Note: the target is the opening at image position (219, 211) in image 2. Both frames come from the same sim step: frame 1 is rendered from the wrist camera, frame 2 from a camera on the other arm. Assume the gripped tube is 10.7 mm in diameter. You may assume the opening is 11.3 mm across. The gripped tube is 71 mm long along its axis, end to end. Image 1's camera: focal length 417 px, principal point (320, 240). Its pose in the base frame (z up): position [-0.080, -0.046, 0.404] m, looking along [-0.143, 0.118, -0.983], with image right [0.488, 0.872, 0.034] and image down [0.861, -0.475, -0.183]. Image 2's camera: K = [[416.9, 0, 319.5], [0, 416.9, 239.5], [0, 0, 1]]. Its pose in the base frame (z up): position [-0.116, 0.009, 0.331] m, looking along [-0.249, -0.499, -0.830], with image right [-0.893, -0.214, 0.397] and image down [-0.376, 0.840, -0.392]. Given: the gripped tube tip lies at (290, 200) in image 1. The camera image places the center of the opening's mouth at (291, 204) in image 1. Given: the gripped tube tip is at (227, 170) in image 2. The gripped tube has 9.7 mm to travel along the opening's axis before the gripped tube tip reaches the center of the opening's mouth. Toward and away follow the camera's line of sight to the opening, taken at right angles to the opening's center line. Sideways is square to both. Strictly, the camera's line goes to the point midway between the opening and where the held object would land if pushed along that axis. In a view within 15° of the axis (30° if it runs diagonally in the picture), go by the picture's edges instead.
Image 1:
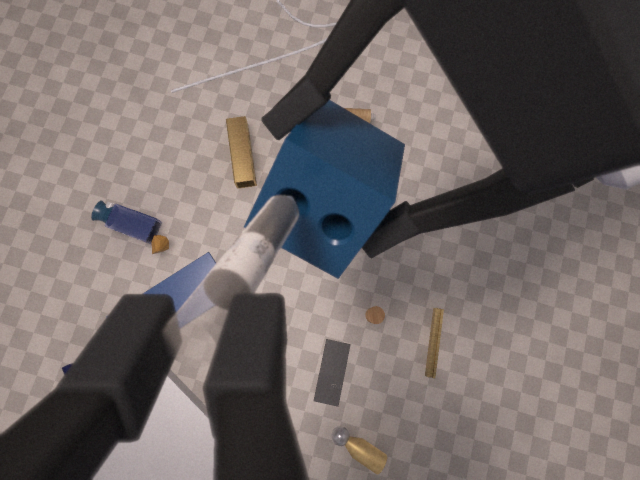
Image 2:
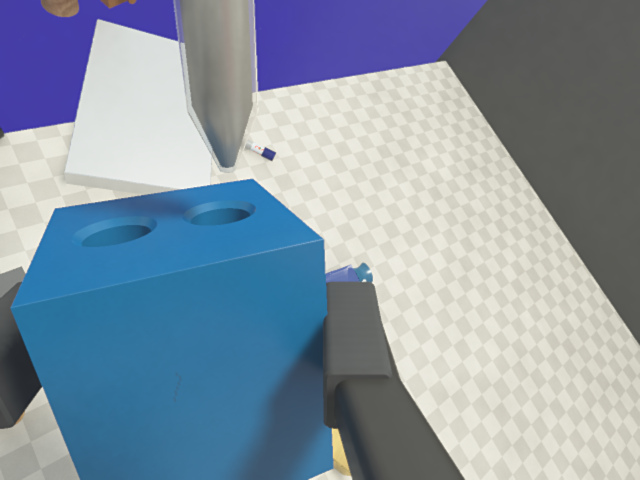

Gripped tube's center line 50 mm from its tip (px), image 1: (232, 282)
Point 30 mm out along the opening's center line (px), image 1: (263, 253)
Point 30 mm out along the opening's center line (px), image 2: (193, 36)
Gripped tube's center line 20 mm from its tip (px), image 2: (217, 35)
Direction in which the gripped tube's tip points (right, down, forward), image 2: [-0.03, 0.87, 0.50]
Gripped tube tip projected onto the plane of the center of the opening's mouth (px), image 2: (235, 224)
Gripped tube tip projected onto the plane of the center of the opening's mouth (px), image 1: (298, 186)
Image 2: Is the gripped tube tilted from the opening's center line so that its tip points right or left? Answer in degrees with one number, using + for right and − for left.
-3
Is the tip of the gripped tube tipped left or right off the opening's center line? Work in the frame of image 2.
Left
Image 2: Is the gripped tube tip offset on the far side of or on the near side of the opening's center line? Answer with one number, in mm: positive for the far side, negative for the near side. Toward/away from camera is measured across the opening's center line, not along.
-7.6
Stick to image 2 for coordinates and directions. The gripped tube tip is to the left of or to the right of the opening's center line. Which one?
Right
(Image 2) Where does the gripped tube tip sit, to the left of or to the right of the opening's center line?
Right
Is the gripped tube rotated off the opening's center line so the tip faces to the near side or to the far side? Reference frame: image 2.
Far side
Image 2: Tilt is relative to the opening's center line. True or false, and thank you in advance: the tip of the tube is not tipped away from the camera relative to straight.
False
